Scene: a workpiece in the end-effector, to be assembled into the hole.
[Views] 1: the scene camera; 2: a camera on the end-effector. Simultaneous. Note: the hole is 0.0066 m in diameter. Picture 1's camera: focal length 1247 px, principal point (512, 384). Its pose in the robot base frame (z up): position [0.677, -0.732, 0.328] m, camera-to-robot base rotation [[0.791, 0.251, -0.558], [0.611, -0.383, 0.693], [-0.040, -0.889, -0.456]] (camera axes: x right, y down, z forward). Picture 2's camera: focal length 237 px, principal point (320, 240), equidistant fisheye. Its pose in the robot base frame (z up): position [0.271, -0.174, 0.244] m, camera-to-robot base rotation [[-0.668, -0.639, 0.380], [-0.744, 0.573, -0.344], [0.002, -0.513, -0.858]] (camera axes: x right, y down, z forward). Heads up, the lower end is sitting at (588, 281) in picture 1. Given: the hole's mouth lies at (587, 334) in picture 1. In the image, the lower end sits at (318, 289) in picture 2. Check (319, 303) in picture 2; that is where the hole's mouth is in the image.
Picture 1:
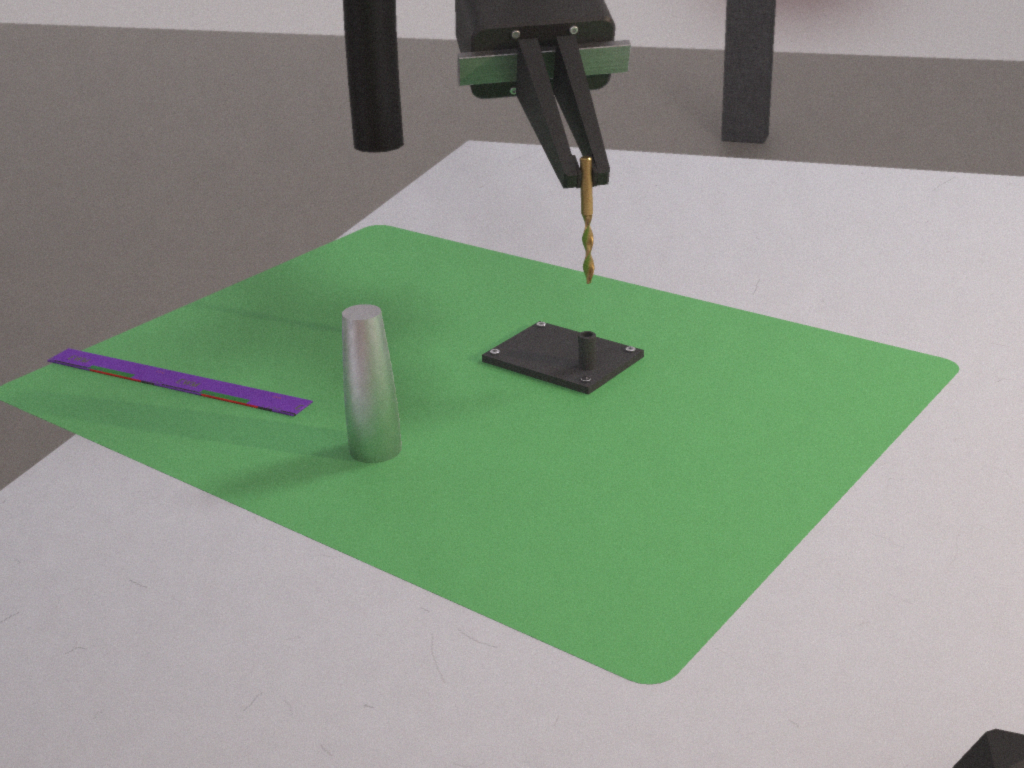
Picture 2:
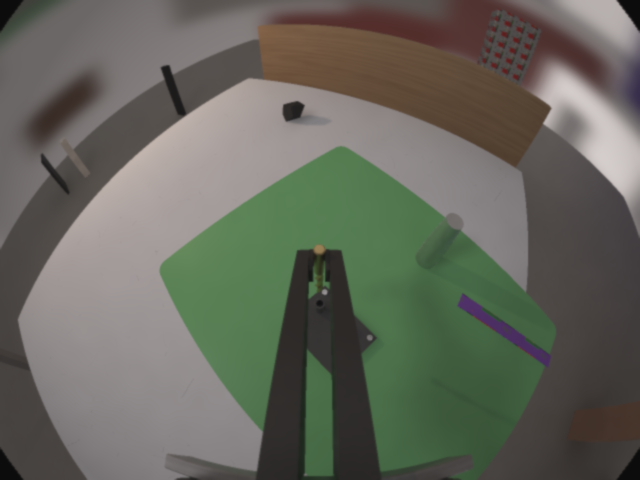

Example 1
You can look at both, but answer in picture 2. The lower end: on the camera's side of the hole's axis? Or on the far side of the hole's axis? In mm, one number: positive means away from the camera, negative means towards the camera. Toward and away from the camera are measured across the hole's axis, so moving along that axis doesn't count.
2.7
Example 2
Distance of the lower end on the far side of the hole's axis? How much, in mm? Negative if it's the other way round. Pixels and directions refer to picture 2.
2.7
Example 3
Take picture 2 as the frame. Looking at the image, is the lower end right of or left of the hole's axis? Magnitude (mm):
0.8 mm left
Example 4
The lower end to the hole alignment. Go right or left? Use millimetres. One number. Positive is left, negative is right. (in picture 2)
-0.8
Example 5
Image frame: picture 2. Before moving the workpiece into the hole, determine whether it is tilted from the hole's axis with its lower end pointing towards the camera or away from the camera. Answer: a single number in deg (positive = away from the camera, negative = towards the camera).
1.6
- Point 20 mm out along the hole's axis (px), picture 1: (586, 301)
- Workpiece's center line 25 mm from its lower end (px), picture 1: (587, 238)
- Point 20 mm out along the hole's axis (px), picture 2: (319, 297)
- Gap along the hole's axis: 32.6 mm
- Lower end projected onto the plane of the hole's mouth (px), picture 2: (318, 300)
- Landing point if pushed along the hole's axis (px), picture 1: (589, 336)
